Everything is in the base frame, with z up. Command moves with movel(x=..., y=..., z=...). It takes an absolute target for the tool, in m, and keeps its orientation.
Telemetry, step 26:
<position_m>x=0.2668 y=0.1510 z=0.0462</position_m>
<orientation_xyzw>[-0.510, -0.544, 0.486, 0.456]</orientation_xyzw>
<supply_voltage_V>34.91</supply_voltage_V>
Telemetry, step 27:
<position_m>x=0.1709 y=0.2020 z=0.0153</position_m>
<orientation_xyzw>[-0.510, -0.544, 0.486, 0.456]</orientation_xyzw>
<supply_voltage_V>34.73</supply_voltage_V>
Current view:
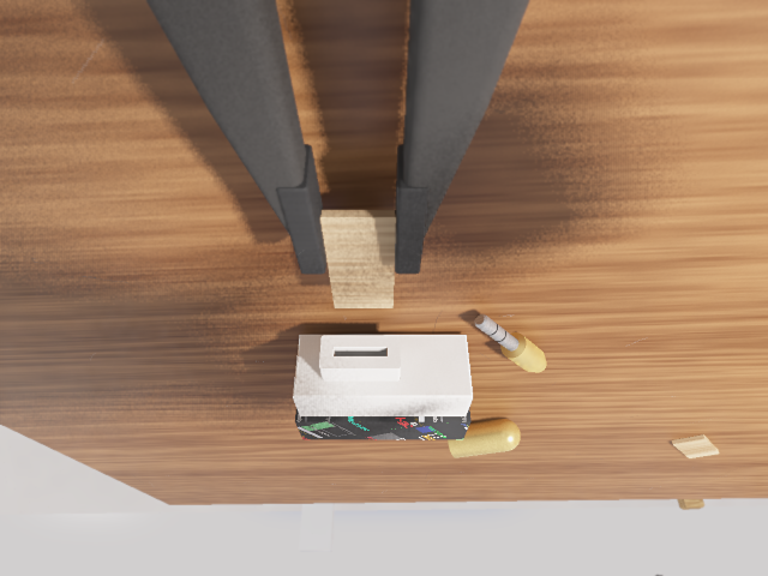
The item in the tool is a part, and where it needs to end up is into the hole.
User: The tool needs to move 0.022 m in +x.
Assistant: movel(x=0.1929, y=0.2020, z=0.0153)
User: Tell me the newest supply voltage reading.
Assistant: 34.73 V
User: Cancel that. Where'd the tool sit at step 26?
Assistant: x=0.2668 y=0.1510 z=0.0462
